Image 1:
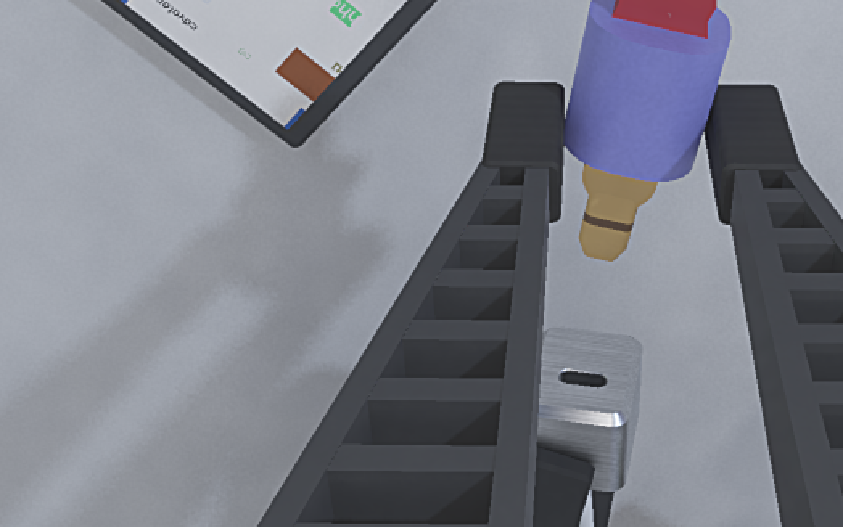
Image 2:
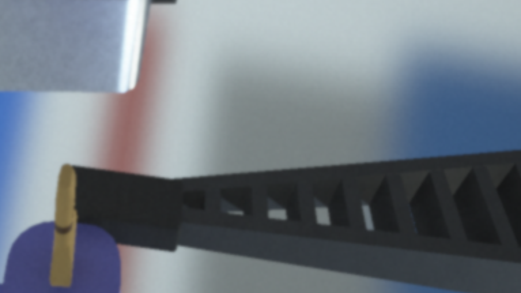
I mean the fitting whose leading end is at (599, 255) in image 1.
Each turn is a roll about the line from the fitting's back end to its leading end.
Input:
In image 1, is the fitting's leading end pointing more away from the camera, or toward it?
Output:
Away

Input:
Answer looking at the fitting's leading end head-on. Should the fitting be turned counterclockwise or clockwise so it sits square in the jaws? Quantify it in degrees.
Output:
Clockwise, 6°

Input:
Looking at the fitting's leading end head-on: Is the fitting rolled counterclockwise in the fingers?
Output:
Yes
